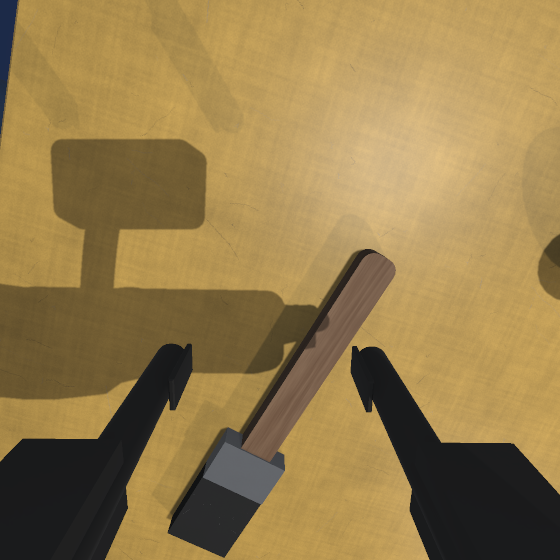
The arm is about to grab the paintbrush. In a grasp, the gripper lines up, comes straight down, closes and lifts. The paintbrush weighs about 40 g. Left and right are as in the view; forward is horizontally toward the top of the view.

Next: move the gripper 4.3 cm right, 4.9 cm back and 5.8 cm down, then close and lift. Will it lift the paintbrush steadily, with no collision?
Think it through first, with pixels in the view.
Open fingertips: (297, 391) and (404, 392)
Their height above the table: 0.3 cm
Way in: a finger hits the paintbrush at (274, 400).
Answer: No

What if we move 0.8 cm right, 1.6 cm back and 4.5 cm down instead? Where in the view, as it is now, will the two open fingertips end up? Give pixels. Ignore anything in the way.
(228, 345) and (348, 347)

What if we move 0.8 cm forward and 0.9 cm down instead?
(195, 327) and (347, 329)

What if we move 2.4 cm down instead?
(203, 332) and (340, 334)
